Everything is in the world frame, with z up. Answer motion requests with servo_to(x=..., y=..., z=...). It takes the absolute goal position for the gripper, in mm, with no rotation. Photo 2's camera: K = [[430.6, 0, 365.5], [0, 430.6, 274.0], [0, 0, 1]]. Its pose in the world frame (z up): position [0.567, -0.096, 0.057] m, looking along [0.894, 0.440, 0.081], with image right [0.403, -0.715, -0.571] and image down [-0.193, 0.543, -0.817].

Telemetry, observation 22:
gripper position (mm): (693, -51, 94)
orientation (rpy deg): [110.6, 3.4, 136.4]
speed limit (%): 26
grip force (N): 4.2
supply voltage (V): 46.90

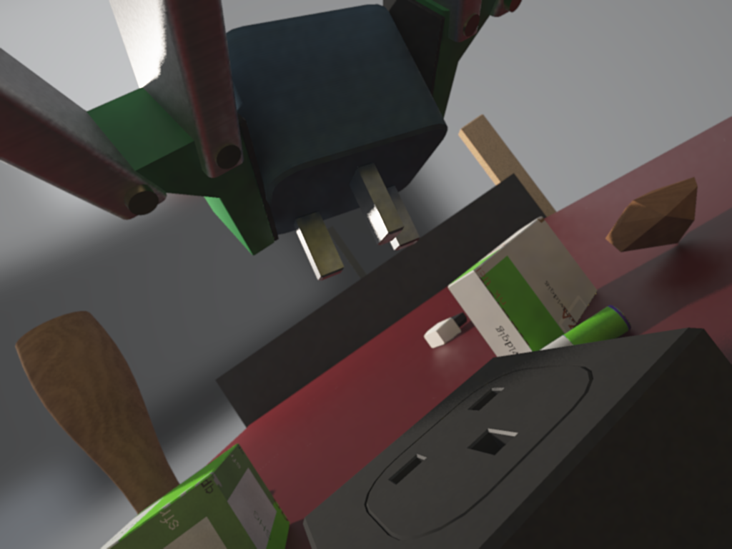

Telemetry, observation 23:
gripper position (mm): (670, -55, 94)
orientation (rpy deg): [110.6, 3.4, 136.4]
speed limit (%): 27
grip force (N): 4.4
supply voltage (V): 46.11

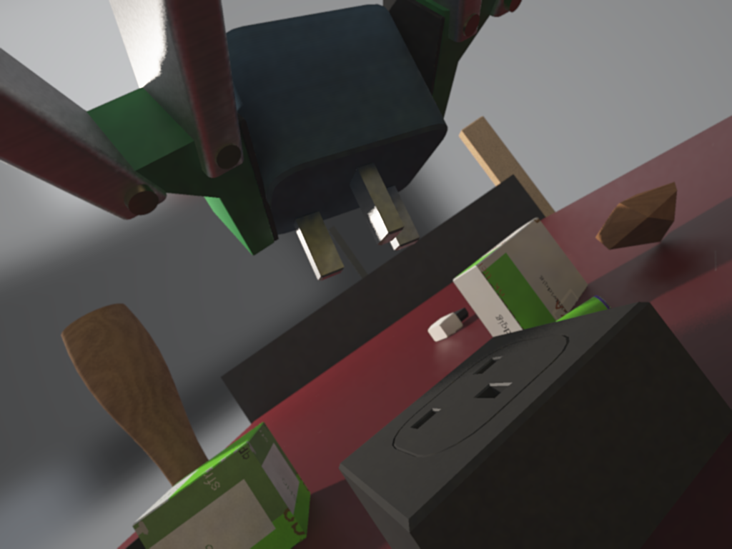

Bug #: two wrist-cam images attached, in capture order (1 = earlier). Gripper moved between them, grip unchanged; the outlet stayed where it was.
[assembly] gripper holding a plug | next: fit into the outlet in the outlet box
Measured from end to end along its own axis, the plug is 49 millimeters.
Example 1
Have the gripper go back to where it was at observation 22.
servo_to(x=693, y=-51, z=94)
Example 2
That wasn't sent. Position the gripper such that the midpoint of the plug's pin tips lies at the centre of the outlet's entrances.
servo_to(x=672, y=-53, z=55)
